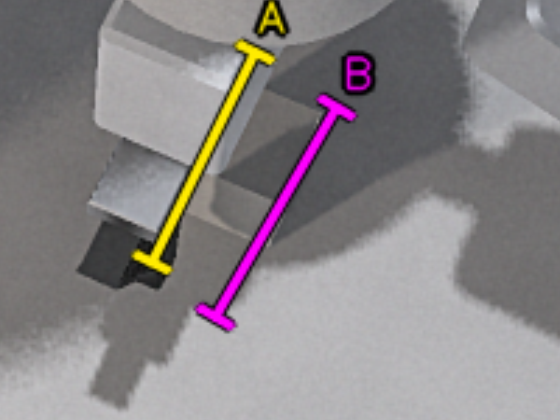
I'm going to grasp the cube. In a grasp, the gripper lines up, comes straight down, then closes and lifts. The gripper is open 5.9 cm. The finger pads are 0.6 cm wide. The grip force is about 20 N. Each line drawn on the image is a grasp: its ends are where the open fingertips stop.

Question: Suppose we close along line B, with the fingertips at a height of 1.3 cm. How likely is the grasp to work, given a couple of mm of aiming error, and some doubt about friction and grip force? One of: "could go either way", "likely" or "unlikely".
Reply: likely
